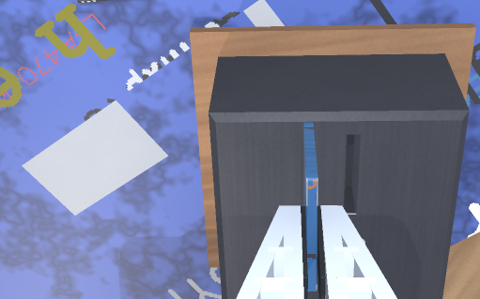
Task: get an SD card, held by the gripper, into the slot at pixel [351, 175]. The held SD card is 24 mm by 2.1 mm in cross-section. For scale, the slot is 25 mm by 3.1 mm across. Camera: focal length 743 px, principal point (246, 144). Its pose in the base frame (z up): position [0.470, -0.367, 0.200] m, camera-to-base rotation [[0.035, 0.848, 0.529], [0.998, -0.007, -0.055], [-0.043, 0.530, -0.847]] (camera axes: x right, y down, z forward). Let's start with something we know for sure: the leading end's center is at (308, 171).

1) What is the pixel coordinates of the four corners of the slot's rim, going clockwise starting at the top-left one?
(347, 135), (359, 135), (355, 213), (344, 213)
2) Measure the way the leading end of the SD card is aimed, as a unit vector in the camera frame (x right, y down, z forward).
[0.06, -0.35, 0.94]
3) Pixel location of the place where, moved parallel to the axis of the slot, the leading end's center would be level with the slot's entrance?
(306, 125)
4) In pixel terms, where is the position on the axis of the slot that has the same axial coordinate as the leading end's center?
(358, 225)
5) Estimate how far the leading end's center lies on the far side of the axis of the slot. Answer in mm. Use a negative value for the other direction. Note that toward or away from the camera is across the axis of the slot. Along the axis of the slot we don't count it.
-16.7
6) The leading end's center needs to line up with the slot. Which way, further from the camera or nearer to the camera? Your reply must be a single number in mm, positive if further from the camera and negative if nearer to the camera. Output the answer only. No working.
16.7
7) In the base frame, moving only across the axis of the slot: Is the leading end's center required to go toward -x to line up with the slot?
no
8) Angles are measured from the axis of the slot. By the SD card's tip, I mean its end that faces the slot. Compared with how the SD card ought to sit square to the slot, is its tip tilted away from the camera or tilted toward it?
Away from the camera
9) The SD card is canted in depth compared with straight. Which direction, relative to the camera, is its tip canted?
Away from the camera
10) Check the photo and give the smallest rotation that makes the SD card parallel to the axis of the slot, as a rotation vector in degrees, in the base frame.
[-1, 12, 0]
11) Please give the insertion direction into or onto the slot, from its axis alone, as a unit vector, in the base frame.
[0.00, 0.00, -1.00]
